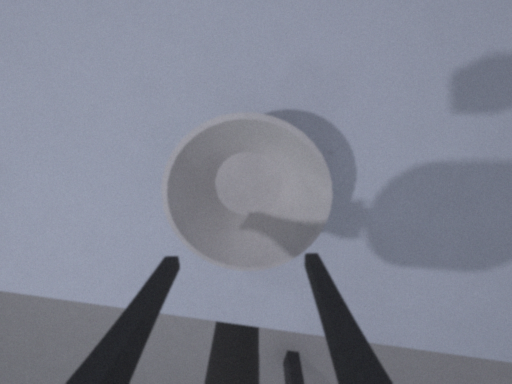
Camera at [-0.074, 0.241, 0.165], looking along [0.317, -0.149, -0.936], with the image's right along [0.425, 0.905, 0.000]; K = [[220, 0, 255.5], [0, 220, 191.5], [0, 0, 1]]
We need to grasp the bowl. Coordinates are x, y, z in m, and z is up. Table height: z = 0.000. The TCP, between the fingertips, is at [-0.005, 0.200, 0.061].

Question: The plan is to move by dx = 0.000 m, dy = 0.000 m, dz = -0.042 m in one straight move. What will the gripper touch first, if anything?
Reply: The bowl
